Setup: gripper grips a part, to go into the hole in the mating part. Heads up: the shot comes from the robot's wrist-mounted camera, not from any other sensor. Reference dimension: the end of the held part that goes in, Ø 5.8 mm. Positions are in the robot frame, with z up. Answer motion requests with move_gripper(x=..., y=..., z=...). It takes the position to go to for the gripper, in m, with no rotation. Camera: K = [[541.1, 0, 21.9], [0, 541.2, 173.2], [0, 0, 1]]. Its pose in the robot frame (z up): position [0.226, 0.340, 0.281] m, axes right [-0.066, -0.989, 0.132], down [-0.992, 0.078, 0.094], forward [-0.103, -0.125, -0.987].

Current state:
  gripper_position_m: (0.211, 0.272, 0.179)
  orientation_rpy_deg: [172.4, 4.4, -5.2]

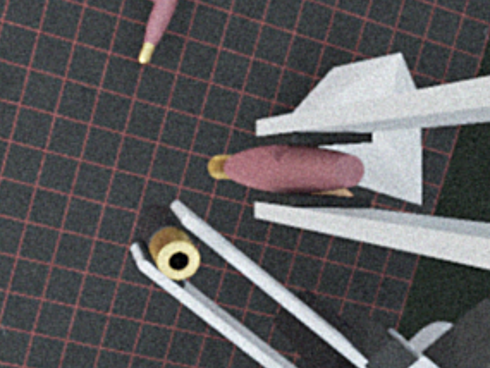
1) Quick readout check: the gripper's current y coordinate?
0.272
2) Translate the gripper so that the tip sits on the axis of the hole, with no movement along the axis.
move_gripper(x=0.184, y=0.280, z=0.173)
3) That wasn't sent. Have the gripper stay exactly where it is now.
move_gripper(x=0.211, y=0.272, z=0.179)
